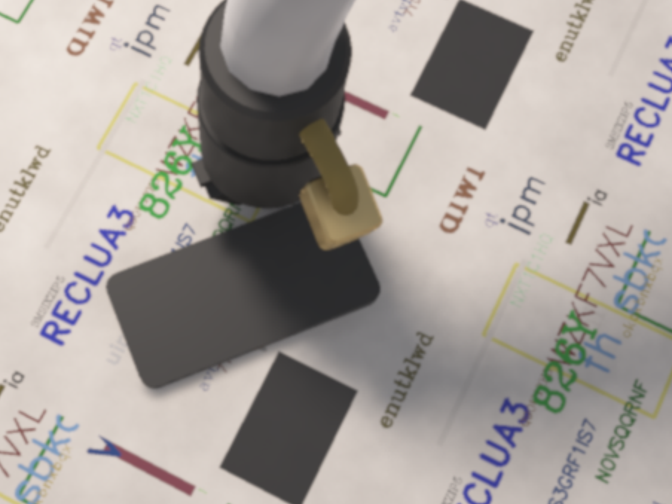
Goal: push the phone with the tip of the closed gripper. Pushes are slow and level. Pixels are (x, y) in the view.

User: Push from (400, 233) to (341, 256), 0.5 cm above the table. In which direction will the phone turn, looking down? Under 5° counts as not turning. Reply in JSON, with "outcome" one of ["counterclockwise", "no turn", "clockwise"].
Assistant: {"outcome": "no turn"}
